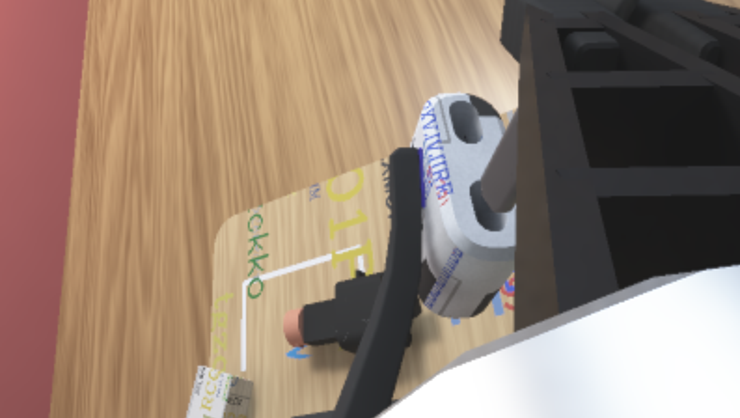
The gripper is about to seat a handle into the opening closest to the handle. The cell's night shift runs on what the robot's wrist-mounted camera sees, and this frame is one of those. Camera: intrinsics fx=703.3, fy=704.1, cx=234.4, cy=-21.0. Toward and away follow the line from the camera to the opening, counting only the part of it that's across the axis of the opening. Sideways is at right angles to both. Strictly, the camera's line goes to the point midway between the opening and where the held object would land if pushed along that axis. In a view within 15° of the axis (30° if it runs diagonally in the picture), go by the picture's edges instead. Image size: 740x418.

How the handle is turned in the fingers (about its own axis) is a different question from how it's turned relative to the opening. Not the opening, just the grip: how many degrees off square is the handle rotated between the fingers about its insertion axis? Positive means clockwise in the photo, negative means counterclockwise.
-22°

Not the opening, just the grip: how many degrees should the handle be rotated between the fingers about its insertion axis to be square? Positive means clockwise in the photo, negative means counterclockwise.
22°

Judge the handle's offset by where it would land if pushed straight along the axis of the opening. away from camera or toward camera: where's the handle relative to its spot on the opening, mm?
toward camera, 7 mm

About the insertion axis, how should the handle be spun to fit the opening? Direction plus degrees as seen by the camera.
CW 22°

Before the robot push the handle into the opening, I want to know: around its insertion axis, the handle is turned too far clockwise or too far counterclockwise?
Too far counterclockwise

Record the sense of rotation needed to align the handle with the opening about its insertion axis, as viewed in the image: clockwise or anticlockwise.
clockwise
